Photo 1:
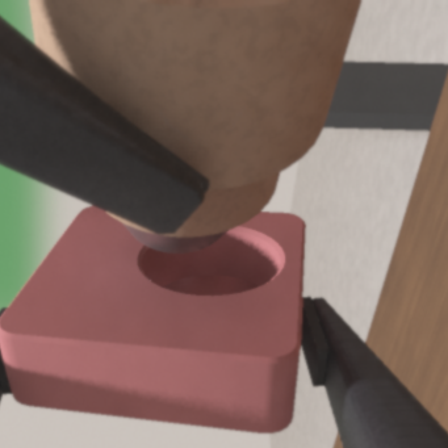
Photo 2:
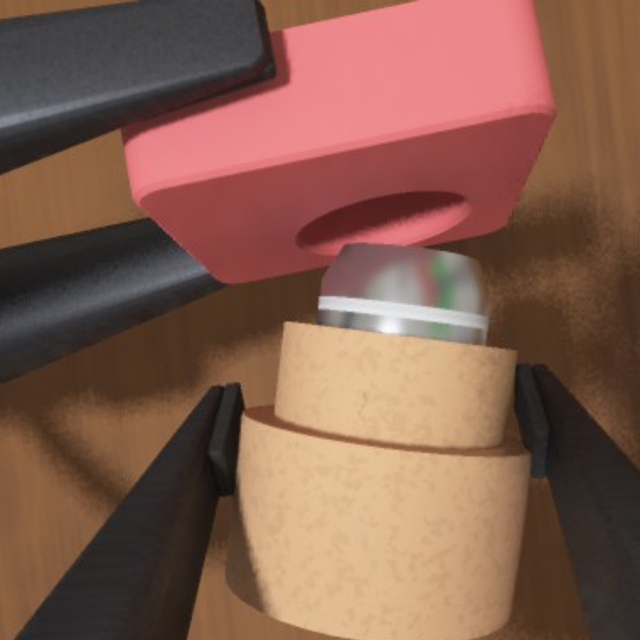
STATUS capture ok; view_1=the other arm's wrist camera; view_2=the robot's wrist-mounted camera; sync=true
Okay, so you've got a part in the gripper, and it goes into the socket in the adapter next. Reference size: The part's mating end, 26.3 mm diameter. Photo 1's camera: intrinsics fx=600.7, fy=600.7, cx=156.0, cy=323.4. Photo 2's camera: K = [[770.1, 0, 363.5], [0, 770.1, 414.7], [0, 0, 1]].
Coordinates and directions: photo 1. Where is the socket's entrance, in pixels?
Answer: (210, 256)

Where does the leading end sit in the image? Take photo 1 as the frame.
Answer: (175, 214)

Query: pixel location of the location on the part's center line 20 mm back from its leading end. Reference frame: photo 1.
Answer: (182, 130)

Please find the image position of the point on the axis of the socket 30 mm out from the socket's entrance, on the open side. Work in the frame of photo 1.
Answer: (210, 102)

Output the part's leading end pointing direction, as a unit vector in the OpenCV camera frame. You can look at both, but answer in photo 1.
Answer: [-0.03, 0.58, 0.82]

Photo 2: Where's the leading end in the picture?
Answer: (411, 254)

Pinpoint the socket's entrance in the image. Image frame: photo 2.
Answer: (383, 226)

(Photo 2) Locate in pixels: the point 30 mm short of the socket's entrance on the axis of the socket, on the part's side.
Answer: (418, 405)

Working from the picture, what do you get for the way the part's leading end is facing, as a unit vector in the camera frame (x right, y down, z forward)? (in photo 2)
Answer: [0.12, -0.99, -0.11]

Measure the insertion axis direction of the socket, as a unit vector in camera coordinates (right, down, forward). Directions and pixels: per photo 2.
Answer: [-0.19, -0.98, 0.06]

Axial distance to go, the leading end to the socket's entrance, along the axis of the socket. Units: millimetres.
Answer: 7.4 mm

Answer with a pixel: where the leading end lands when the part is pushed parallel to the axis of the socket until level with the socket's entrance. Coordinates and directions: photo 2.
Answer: (402, 208)

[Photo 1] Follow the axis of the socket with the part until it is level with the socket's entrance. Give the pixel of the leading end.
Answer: (177, 247)

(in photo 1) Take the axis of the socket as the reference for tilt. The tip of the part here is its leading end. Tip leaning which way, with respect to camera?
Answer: Away from the camera.

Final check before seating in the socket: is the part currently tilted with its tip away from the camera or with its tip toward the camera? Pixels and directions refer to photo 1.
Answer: It is tilted with its tip 20° away from the camera.

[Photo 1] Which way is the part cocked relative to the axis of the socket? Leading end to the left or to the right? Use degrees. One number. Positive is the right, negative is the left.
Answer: -5

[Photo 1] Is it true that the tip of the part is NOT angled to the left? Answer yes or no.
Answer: no

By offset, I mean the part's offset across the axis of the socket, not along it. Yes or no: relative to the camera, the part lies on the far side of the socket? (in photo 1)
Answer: Yes

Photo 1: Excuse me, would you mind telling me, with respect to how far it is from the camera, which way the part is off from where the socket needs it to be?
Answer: Too far from the camera
